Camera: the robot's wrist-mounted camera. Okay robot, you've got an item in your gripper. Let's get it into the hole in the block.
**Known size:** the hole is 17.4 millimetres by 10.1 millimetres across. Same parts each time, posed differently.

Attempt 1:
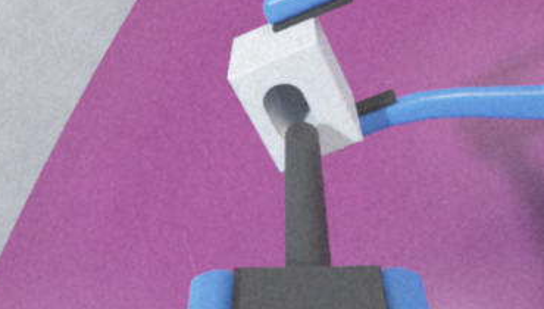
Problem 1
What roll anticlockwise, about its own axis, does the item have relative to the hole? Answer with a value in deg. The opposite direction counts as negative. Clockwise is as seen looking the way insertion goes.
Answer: -24.3
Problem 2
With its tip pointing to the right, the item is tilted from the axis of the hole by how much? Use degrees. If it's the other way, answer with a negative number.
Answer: 0.6

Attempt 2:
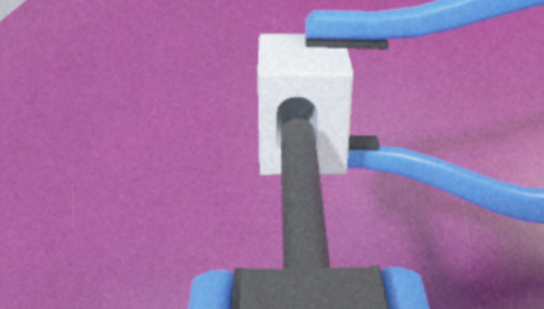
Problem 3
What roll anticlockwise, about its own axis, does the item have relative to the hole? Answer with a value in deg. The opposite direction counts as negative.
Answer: 0.0
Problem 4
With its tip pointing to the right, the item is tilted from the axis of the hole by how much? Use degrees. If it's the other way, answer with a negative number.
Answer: 0.0

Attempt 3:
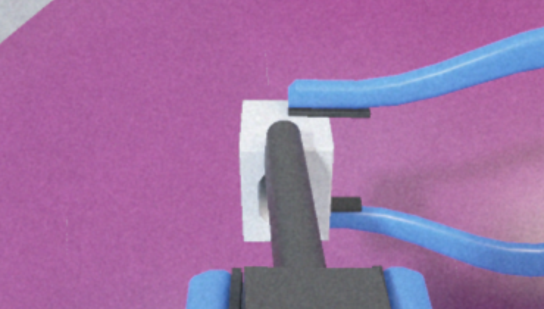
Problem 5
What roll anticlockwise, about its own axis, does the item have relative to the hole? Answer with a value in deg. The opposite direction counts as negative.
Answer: -5.3
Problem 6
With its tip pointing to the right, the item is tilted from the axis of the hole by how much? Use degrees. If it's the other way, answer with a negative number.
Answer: -3.1
